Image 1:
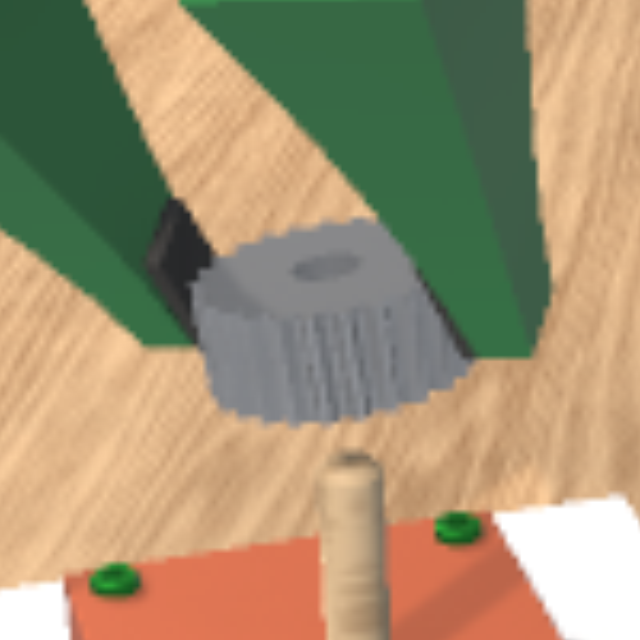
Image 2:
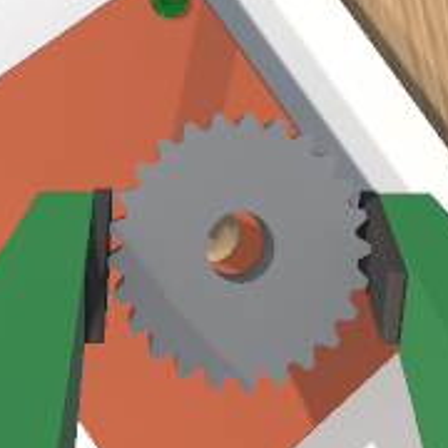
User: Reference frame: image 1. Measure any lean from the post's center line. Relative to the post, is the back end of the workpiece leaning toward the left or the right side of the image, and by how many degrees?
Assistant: Toward the left side, 6 degrees
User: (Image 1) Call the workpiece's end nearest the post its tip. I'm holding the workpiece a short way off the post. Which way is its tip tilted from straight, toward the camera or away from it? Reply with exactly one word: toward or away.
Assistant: toward
